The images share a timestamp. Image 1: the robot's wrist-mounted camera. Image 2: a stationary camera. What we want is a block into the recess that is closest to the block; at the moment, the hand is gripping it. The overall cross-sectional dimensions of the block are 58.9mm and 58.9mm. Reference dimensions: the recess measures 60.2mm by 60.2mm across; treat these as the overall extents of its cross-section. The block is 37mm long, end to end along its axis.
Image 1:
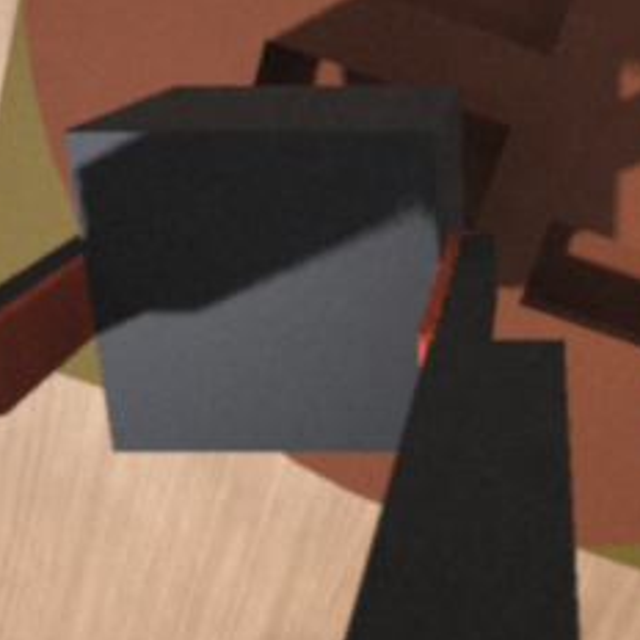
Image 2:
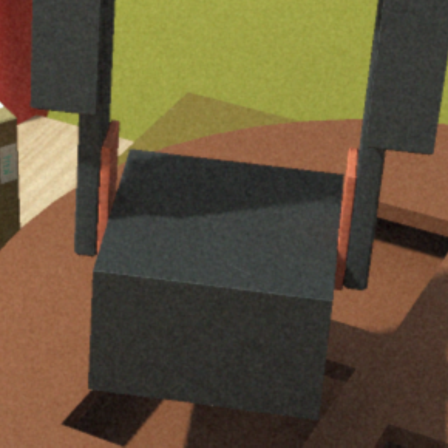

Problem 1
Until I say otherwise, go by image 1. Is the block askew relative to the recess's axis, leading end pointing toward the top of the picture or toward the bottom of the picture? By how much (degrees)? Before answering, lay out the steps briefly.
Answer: Leading end at (327,219)
30 mm back along its center line: (279,281)
If it were straight, that would be at (272,280)
The difference has a component of 1.1 px toward the bottom of the picture
At about 5.25 px/mm, that's 1.1 / 5.25 = 0.2 mm
Its rear end leans asin(0.2 / 30) = 0° that way
Answer: 0°

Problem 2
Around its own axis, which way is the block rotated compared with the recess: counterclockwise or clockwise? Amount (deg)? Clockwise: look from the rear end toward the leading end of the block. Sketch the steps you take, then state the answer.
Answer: Across its leading end, its midline runs from (191,219) to (463,219)
Matched to the recess, that would run from (194,175) to (457,261)
So it's rolled about 20° counterclockwise
Answer: 20° counterclockwise

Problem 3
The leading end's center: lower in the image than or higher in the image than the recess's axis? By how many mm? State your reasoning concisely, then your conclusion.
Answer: Leading end at (327,219), recess at (352,198)
Gap along the axis ≈ 19.0 mm
Pushed straight in, it lands at (353,190)
Its miss has a component of 7.5 px toward the top of the picture
Scale that way ≈ 3.95 px/mm
Offset = 7.5 / 3.95 = 1.9 mm
Answer: 1.9 mm higher

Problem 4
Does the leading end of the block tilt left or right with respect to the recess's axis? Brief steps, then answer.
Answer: Leading end at (327,219)
30 mm back along its center line: (279,281)
If it were straight, that would be at (272,280)
The difference has a component of 7.3 px right
At about 5.57 px/mm, that's 7.3 / 5.57 = 1.3 mm
Its rear end leans asin(1.3 / 30) = 2° that way, so its leading end points left
Answer: Left

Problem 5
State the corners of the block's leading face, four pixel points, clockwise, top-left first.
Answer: (175,85), (460,85), (467,342), (205,342)

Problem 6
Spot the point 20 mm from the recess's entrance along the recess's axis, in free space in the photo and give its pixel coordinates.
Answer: (325,229)

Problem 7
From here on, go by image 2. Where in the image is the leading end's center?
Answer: (215,335)

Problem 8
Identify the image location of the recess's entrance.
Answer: (211,395)

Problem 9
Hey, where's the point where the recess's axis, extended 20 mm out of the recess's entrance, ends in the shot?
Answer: (213,336)

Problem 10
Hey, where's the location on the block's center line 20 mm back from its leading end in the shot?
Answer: (220,274)

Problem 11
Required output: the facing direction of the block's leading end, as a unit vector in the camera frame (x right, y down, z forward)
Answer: [-0.05, 0.88, 0.48]

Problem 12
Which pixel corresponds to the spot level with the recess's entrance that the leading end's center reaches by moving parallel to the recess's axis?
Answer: (213,391)

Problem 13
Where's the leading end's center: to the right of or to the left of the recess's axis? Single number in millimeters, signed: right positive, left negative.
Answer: 0.4
